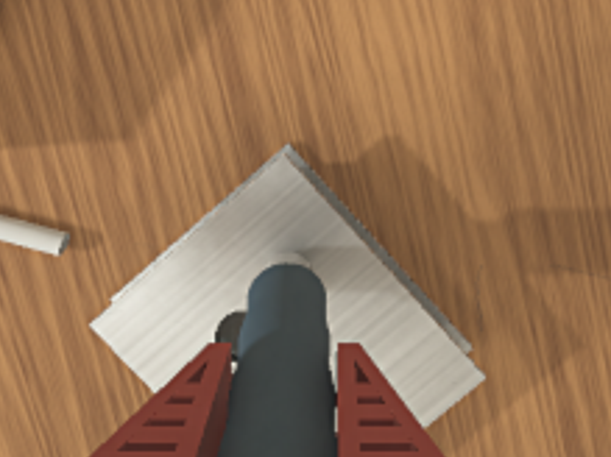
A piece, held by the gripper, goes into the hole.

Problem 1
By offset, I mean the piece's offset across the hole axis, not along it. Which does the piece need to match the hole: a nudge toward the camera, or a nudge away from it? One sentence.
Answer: It needs a nudge away from the camera.

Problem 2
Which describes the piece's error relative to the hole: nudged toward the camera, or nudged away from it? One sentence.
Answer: It's nudged toward the camera.

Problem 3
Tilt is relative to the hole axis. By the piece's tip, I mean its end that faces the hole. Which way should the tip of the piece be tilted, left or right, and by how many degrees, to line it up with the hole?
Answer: Right, 3 degrees

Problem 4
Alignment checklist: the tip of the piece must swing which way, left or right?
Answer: right

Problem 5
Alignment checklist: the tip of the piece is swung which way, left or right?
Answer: left

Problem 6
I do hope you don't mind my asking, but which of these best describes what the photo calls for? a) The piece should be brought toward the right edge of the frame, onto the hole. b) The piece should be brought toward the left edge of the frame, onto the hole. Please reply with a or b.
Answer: b
